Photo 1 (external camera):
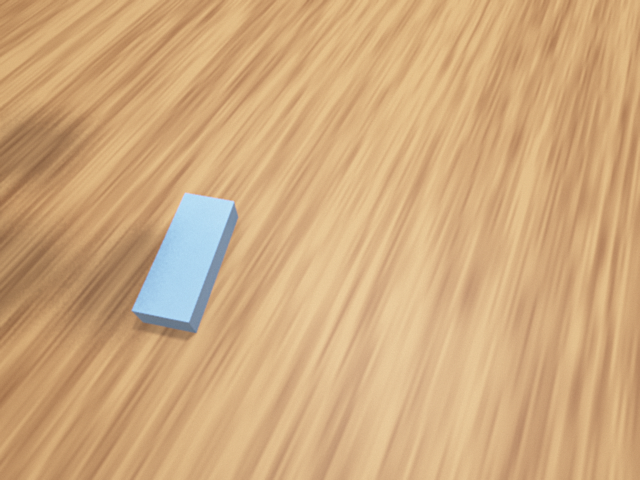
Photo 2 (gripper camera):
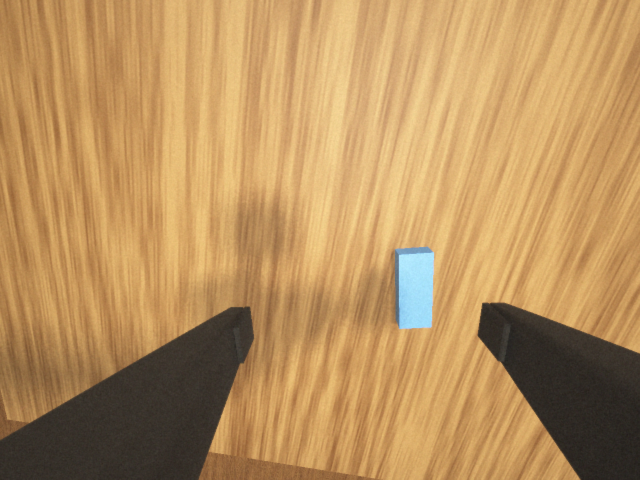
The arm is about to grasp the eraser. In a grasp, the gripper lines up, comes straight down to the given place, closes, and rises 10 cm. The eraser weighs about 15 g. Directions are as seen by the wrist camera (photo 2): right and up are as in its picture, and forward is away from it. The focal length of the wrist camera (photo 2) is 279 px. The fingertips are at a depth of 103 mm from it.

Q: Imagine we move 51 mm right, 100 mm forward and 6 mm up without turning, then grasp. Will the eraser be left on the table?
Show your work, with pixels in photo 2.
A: Open fingertips: (355, 274) and (471, 271)
Their height above the table: 7 mm
Way in: clear.
The fingers overlap it by 6 mm from their tips.
Width at the pads: 23 mm
Once gripped, the pads press on it head-on.
Weight: about 15 g
Center of mass: (413, 288), 13 mm horizontally from the middle of where it's gripped
The pads can hold that.
Answer: No
